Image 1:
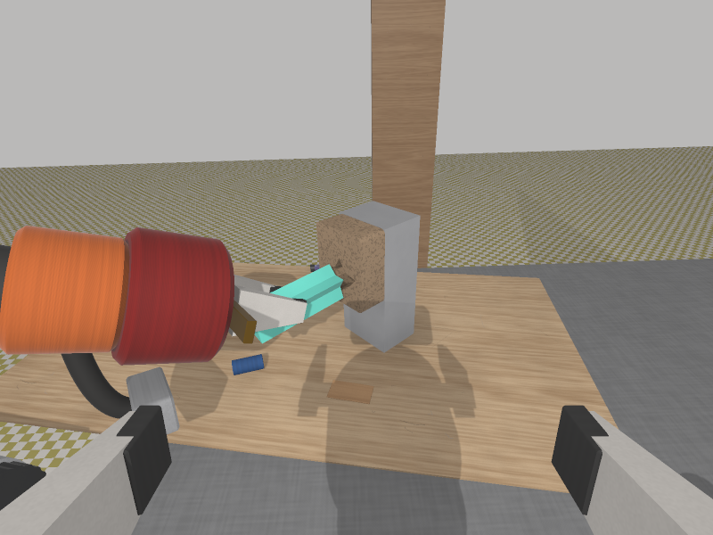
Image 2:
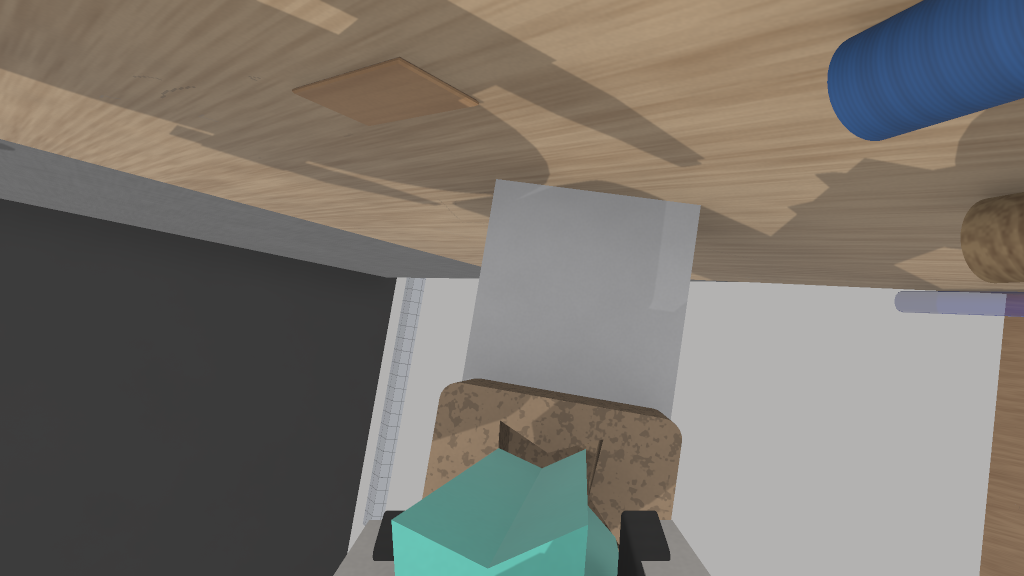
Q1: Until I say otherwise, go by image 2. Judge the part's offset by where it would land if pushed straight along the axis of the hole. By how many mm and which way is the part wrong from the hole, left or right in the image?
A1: 1.1 mm right
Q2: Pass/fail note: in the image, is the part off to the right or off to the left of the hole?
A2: Off to the right
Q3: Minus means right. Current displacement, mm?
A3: -1.1 mm
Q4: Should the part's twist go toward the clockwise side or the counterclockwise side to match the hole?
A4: clockwise
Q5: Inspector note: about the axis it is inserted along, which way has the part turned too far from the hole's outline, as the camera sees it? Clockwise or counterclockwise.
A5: counterclockwise
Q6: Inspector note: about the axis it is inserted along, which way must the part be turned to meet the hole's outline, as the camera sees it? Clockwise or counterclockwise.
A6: clockwise
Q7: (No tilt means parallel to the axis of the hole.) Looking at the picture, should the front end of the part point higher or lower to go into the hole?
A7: higher
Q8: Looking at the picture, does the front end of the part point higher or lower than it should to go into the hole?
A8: lower
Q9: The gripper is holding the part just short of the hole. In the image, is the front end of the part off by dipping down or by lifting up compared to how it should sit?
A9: down
